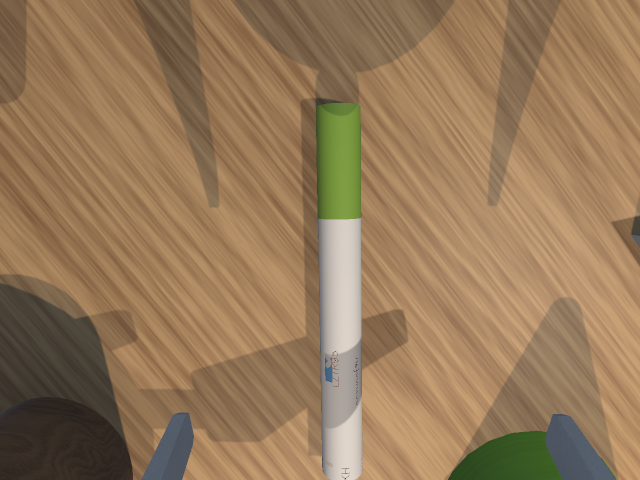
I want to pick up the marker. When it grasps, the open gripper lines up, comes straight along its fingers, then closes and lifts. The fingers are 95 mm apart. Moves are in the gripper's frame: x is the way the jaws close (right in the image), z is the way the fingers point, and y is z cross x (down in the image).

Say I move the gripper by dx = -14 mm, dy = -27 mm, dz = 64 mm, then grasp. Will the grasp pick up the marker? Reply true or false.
true
